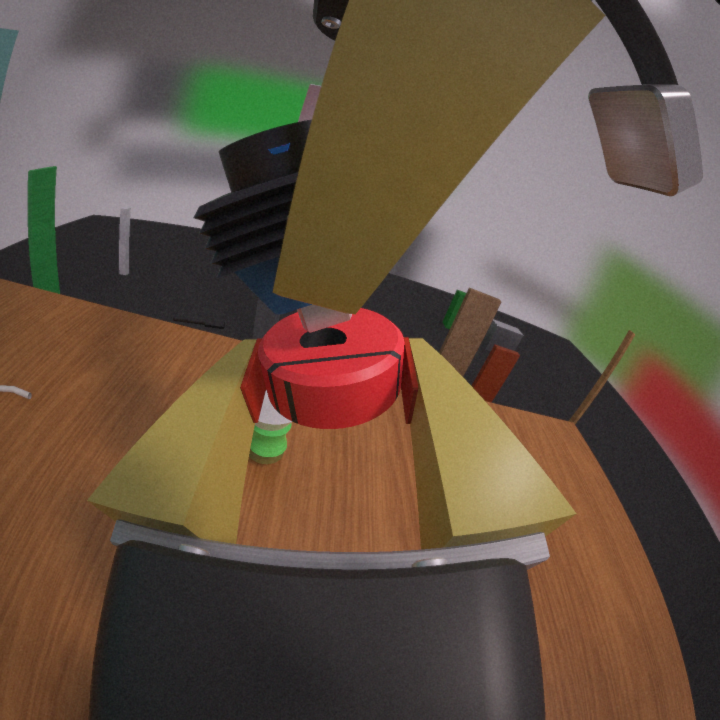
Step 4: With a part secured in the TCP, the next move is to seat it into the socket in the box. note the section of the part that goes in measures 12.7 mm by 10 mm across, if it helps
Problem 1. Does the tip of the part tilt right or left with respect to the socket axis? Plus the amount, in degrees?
Right, 11°

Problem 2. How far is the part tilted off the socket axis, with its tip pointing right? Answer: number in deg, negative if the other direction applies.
+11

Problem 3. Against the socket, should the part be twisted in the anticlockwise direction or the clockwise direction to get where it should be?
clockwise

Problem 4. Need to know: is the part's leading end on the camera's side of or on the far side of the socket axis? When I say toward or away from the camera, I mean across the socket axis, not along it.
Camera's side
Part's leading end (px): [327, 320]
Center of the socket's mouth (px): [323, 338]
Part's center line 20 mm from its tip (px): [305, 244]
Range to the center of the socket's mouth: 8.7 cm
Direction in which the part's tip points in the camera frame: [0.21, 0.77, 0.60]
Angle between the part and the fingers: 33°
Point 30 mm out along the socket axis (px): [314, 228]
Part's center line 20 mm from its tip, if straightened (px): [322, 241]
